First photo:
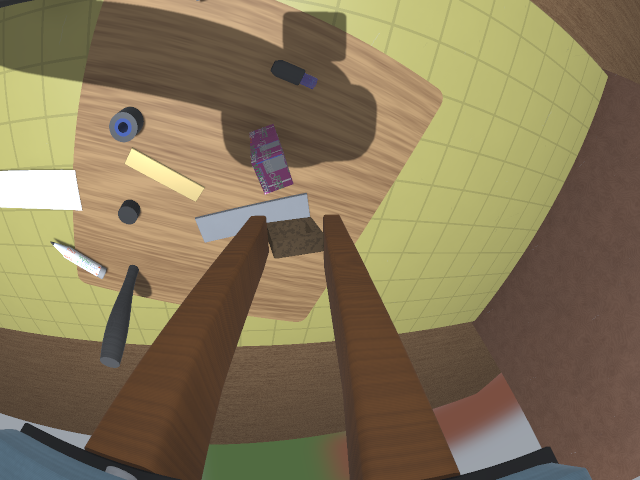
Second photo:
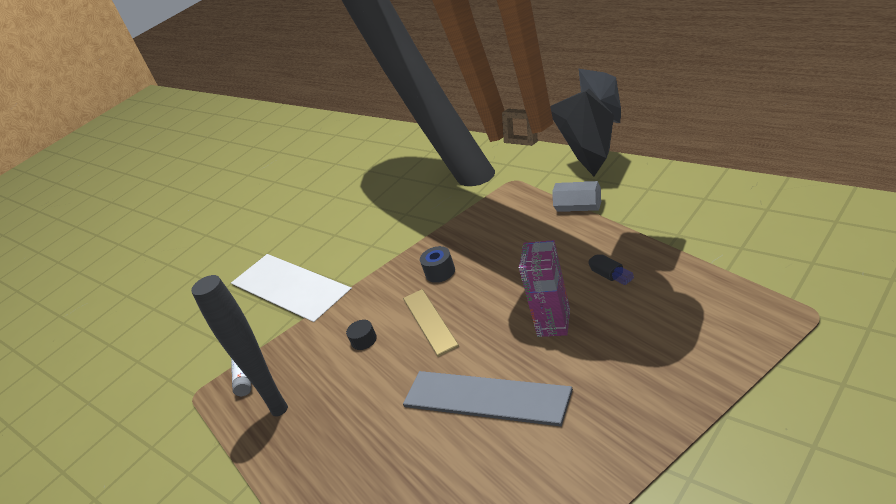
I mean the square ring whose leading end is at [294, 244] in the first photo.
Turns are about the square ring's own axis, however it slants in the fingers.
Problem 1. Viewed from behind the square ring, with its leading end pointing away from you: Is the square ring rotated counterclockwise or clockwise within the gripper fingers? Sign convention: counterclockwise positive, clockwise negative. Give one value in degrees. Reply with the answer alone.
16
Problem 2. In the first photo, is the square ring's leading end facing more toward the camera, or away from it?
away
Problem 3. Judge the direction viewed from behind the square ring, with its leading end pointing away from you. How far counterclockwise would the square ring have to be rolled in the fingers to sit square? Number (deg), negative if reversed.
-16
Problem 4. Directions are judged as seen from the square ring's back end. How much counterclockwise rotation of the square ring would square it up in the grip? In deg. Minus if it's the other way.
-16
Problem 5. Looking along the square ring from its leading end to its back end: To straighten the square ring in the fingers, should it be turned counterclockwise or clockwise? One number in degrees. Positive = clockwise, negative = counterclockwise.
-16
